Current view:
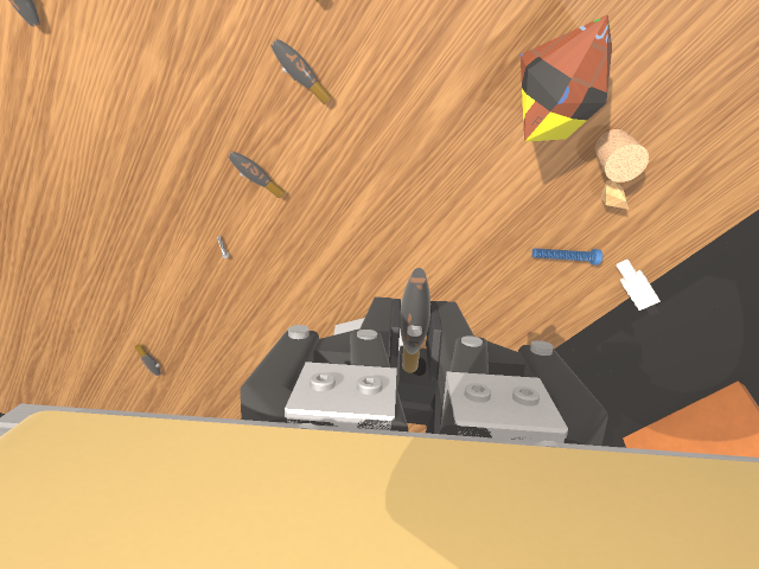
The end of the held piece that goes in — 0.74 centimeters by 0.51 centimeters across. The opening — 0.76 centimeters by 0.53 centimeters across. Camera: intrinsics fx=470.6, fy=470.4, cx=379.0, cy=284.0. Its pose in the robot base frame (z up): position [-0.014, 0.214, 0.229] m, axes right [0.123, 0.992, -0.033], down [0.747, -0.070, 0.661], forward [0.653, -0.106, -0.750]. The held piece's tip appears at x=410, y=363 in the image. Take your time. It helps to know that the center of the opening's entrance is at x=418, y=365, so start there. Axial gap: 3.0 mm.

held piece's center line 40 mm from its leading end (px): x=417, y=288
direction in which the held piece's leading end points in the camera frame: [0.00, 0.62, 0.79]
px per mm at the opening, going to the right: 3.0
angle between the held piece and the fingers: 55 degrees
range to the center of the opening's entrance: 15.9 cm
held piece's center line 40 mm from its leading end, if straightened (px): x=437, y=277
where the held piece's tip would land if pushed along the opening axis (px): x=408, y=368

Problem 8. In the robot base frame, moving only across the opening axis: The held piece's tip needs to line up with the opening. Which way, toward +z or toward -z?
-z

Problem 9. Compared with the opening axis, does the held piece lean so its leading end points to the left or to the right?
right

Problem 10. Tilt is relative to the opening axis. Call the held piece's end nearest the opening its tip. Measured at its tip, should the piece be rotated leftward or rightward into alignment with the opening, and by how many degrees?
Leftward, 6°

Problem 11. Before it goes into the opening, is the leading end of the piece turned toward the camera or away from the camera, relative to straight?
away

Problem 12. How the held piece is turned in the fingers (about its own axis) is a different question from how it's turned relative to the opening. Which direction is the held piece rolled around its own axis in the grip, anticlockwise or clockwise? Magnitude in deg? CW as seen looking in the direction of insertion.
0 degrees

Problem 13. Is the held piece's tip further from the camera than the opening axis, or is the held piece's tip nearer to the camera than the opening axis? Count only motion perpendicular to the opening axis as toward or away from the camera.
nearer

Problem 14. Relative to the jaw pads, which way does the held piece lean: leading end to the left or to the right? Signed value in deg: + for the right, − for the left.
1

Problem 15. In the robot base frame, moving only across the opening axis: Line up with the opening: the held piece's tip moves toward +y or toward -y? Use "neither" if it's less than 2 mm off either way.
+y

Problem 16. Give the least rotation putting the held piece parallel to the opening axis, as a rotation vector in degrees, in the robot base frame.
[-2, -6, -8]

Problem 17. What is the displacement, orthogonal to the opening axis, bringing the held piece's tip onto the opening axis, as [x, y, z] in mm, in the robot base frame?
[0.7, 3.2, -1.4]
